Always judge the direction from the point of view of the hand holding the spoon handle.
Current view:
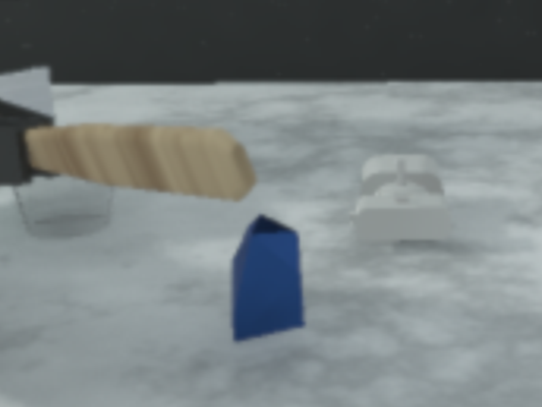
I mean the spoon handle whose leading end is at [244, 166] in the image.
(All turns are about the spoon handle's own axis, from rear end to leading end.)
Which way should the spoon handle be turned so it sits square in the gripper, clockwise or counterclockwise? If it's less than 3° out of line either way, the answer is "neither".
counterclockwise

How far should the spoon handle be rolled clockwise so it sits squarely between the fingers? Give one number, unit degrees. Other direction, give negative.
-18

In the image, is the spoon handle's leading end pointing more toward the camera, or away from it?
toward
